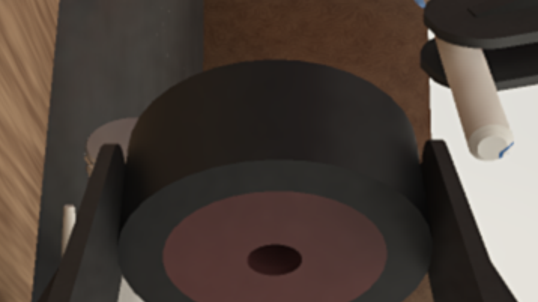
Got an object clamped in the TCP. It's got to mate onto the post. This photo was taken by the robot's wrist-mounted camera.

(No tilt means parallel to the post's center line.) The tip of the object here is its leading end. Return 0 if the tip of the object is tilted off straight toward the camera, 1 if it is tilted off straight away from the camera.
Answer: 0
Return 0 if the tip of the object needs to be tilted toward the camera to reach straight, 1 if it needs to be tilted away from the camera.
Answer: 1
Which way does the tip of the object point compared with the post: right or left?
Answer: Right
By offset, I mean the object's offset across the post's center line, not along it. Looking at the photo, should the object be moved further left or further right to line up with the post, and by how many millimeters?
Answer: Further right, 33.6 mm
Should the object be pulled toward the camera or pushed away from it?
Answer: pushed
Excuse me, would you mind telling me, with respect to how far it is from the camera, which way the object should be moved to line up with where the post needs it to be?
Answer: Farther from the camera
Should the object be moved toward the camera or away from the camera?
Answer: away from the camera
